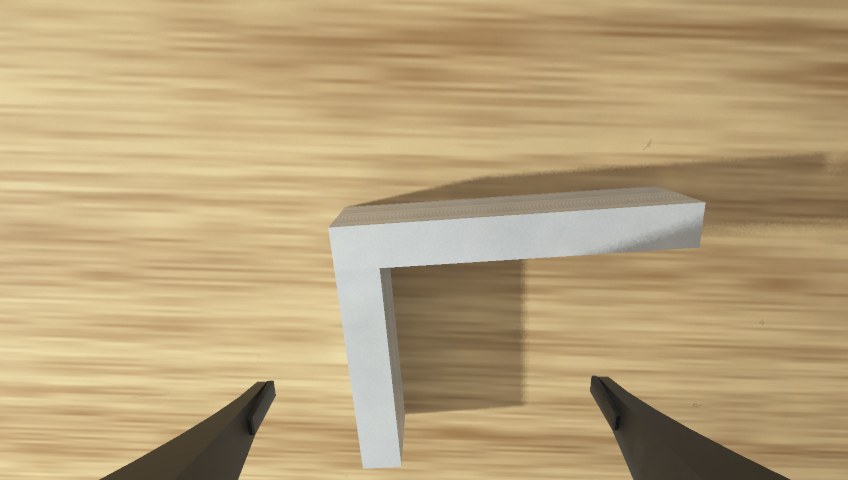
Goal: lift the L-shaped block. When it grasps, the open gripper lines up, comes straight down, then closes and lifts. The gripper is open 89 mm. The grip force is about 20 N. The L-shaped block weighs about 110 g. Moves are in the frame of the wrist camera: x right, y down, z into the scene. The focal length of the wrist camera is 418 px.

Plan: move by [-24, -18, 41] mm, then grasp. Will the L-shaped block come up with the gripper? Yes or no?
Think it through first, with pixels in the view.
Open fingertips: [250, 302] and [483, 298]
Their height above the table: 30 mm
Way in: clear.
The fingers overlap it by 3 mm from their tips.
Width at the pads: 16 mm
Once gripped, the pads press on it head-on.
Weight: about 110 g
Center of mass: [449, 281], 33 mm horizontally from the middle of where it's gripped
The pads can hold that.
Answer: Yes

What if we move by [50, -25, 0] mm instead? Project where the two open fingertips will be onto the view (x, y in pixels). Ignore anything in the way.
[452, 298] and [769, 293]

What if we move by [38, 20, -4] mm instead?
[407, 465] and [736, 461]

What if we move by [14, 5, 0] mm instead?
[324, 403] and [639, 399]

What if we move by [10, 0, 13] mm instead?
[321, 372] and [604, 368]
